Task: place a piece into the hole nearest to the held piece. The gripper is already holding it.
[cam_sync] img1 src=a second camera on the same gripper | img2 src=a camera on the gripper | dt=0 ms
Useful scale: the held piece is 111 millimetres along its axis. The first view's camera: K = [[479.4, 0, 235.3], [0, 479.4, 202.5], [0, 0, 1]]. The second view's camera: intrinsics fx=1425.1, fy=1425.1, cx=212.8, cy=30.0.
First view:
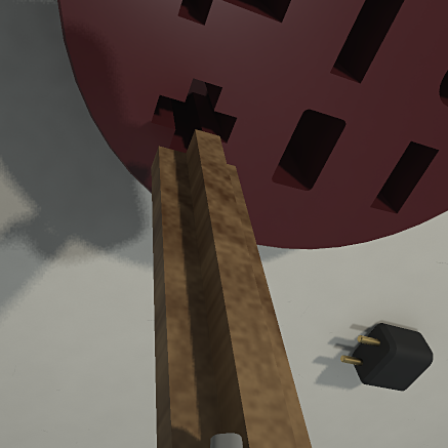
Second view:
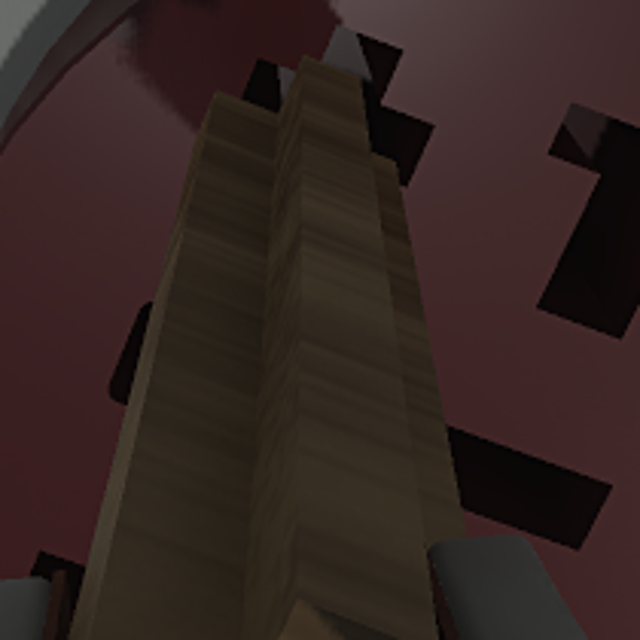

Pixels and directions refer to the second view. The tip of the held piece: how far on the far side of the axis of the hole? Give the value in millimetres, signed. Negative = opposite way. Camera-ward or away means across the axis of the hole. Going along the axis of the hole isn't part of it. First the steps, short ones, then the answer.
The second view: tip at (294, 152), hole at (333, 123)
The first view: tip at (193, 166), hole at (194, 120)
Let g be the gap along the axis, d the offset away from the second view's camera, and s the offset to the right in the second view
s ≈ -5.8 mm
In the second view it looks 2.6 mm out along the axis: 0.32 g + 0.95 d + 0.04 s = 2.6
In the first view it looks 13.6 mm out along the axis: 0.43 g - 0.02 d - 0.9 s = 13.6
Solving: g = 19.3 mm, d = -3.5 mm
Answer: -3.5
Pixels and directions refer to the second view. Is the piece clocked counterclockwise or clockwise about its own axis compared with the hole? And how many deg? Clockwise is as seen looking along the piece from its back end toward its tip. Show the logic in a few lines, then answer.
Across its tip, its midline runs from (205, 116) to (383, 188)
Matched to the hole, that would run from (204, 116) to (383, 187)
So it's rolled about 0°
Answer: 0°
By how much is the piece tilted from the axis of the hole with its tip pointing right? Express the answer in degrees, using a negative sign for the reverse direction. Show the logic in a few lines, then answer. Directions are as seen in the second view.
Tip at (294, 152)
50 mm back along its center line: (289, 318)
If it were straight, that would be at (317, 328)
The difference has a component of 25.2 px left
At about 10.69 px/mm, that's 25.2 / 10.69 = 2.4 mm
Its back end leans asin(2.4 / 50) = 3° that way, so its tip points right
Answer: 3
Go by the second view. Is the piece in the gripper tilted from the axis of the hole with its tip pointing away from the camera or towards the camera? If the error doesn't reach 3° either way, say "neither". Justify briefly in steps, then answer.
If it were straight, the piece would be seen about 19° from end-on
It's seen about 18° from end-on
Its back end leans 19 - 18 = 1° towards the camera, so its tip points away from the camera
Answer: neither
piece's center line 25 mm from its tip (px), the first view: (201, 217)
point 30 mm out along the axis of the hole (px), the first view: (205, 165)
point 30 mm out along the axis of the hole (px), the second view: (350, 200)
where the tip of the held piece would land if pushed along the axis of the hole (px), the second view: (288, 106)
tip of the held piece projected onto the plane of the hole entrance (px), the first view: (188, 137)
